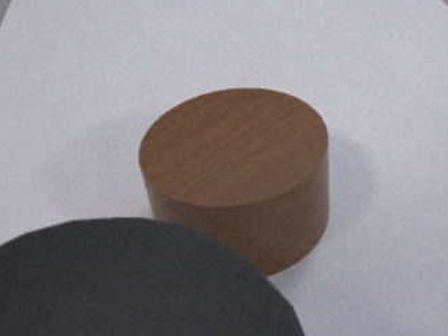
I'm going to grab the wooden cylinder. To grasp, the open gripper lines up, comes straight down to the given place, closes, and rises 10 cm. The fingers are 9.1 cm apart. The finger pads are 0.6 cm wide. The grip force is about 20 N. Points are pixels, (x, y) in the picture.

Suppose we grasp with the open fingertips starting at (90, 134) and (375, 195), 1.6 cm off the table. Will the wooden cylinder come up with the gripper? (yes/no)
yes
